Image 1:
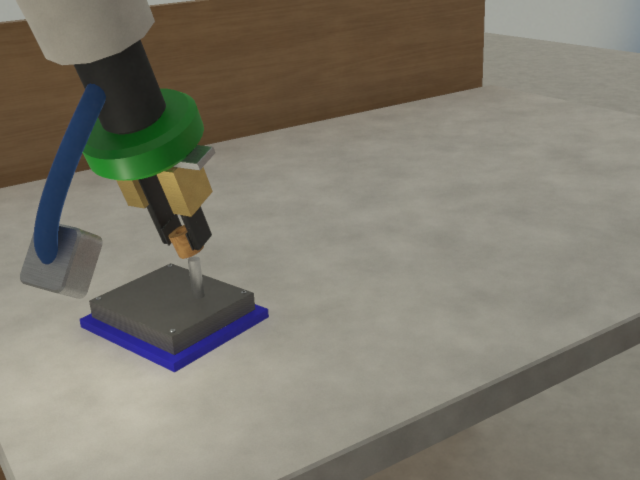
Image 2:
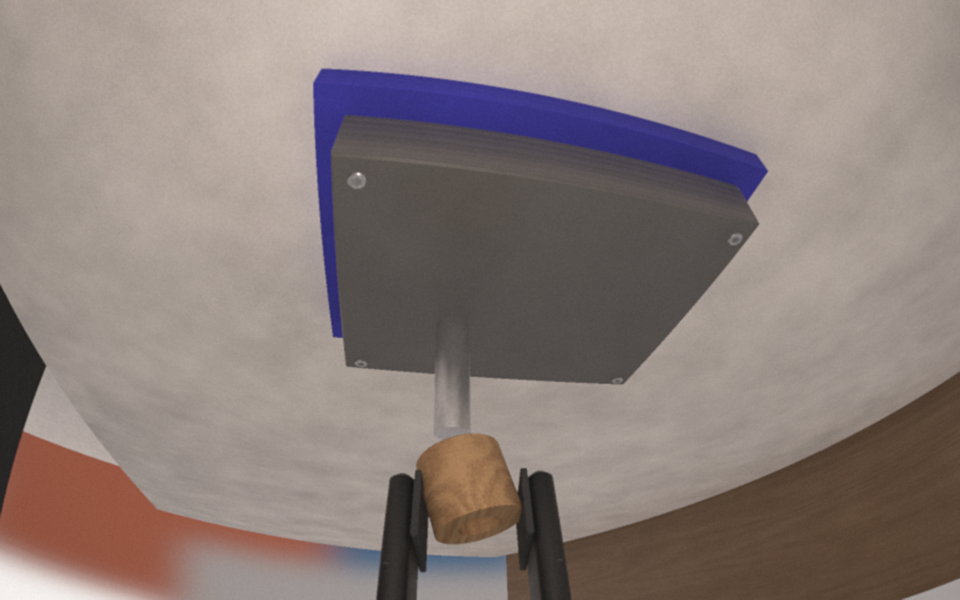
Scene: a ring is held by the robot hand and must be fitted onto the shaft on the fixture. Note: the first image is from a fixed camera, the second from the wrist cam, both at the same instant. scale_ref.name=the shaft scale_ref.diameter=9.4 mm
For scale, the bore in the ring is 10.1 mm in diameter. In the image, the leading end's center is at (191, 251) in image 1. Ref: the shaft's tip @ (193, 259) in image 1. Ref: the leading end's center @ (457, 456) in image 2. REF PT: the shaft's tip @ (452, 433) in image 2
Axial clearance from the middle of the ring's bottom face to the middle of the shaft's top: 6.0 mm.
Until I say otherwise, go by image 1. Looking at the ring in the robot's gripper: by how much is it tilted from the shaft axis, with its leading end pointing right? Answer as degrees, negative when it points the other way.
18
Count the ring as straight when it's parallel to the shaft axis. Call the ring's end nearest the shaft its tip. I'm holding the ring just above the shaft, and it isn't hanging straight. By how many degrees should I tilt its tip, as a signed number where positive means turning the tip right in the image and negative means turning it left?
-18°
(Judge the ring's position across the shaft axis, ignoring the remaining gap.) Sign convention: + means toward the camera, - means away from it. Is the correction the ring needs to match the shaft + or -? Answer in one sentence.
The correction is +.
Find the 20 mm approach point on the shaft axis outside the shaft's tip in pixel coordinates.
(190, 235)
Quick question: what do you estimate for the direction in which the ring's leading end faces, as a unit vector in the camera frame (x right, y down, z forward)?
[0.36, 0.85, 0.39]
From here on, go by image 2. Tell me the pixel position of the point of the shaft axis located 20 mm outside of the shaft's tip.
(452, 512)
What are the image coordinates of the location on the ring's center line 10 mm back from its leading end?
(469, 492)
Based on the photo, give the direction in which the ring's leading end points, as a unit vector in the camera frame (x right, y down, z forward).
[-0.28, -0.66, 0.70]
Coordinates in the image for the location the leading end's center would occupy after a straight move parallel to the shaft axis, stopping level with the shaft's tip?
(457, 434)
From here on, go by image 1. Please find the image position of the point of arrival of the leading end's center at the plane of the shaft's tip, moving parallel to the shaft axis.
(192, 258)
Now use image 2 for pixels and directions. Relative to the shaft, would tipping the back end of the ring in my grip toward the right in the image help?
No
